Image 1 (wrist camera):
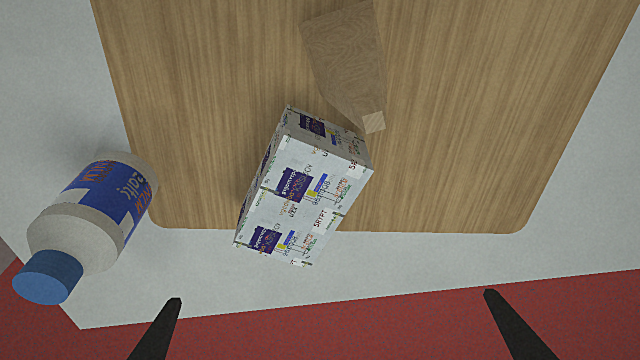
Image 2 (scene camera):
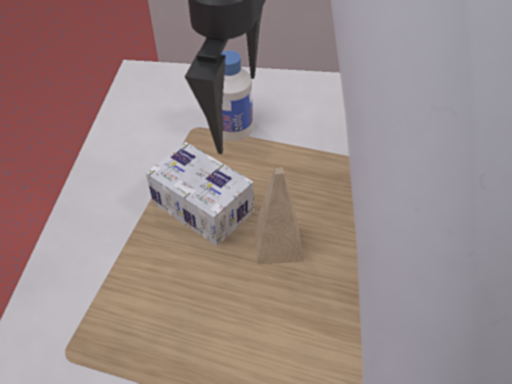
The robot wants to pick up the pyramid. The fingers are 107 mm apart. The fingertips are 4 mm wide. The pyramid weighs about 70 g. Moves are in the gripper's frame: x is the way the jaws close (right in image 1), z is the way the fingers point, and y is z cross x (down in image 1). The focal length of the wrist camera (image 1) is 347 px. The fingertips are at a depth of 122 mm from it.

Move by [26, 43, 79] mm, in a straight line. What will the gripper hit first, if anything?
Nothing

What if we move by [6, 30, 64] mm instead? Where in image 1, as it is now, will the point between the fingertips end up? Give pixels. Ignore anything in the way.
[334, 233]

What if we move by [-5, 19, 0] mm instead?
[319, 328]

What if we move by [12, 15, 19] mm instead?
[358, 279]

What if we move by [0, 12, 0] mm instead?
[334, 317]
